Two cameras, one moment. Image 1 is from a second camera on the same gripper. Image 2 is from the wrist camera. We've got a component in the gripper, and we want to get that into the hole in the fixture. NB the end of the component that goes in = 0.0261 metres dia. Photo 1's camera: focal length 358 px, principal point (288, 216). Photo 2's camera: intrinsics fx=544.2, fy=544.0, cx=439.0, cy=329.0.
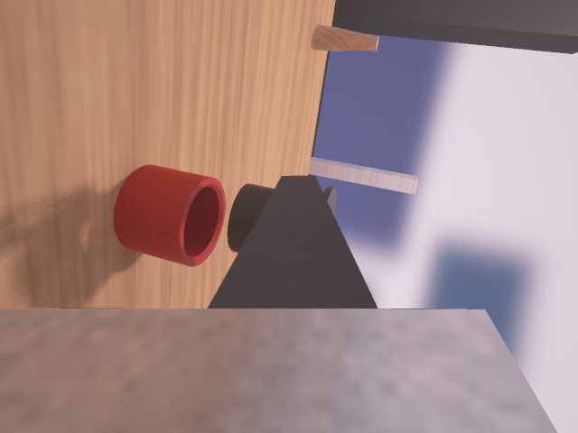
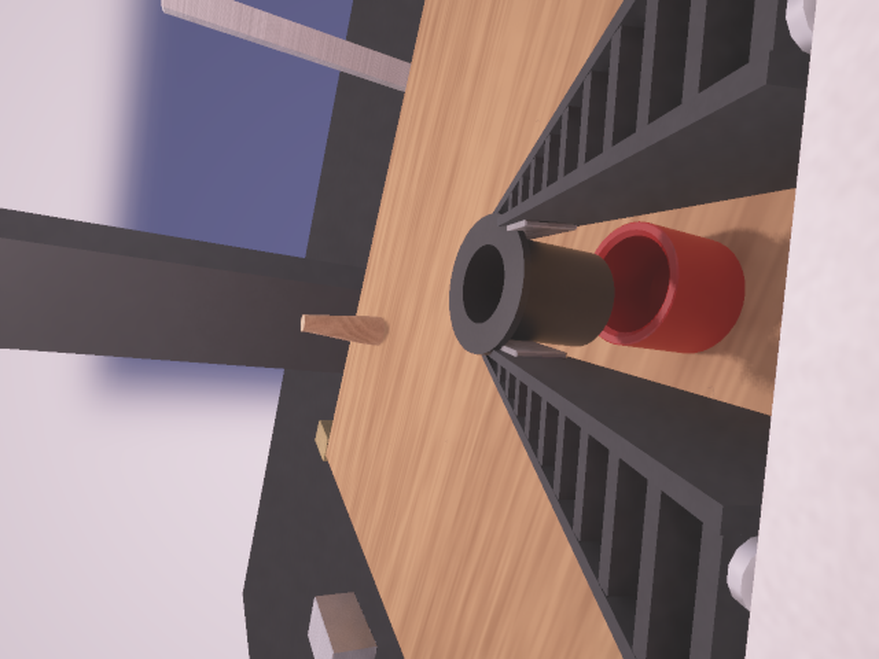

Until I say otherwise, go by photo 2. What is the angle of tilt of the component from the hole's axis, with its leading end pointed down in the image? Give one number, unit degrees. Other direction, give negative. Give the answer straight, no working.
0
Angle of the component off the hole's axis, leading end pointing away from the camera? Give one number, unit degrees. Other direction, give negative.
0
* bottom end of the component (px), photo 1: (242, 217)
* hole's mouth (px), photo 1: (205, 222)
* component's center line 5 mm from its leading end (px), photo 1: (255, 220)
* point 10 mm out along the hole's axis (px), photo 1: (228, 228)
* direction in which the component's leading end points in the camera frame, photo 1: [-0.95, -0.21, 0.23]
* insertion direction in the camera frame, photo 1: [-0.95, -0.22, 0.23]
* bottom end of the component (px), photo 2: (579, 299)
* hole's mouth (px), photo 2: (625, 283)
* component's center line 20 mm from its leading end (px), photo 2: (519, 289)
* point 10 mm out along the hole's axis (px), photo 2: (599, 278)
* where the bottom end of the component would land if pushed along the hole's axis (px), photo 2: (623, 307)
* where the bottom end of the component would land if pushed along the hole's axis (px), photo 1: (203, 208)
